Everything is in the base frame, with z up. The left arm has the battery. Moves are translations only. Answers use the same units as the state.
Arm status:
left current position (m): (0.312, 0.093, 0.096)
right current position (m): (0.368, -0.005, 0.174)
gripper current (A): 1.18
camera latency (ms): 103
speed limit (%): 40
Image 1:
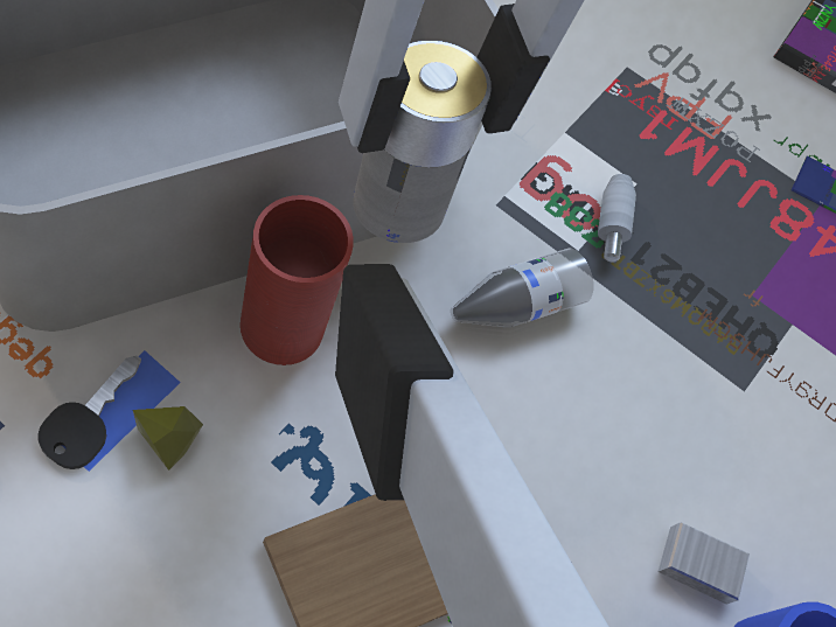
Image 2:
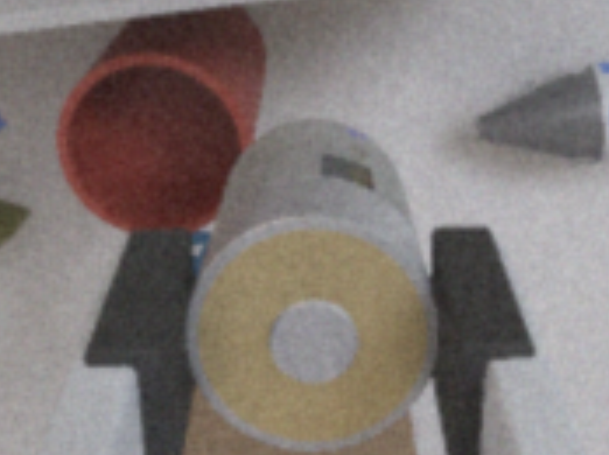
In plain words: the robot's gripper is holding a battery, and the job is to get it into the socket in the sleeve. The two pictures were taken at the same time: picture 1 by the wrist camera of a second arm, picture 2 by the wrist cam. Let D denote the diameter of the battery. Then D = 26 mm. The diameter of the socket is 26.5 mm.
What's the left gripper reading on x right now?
0.312 m
